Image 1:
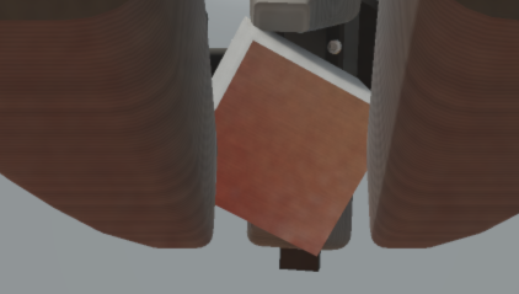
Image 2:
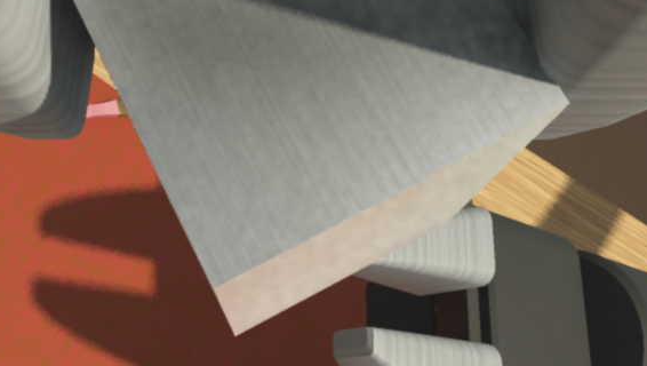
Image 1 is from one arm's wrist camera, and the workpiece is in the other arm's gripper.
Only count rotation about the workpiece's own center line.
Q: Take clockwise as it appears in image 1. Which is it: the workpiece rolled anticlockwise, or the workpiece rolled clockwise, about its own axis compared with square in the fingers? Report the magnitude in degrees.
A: clockwise, 28 deg
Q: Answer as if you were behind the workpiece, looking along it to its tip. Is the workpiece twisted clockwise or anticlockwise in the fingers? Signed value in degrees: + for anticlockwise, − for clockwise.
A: 28
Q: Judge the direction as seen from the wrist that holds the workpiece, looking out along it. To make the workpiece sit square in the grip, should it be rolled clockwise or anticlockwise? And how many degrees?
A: clockwise, 28 deg
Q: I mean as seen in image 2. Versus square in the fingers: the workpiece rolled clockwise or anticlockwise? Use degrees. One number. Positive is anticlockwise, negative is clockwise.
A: 28
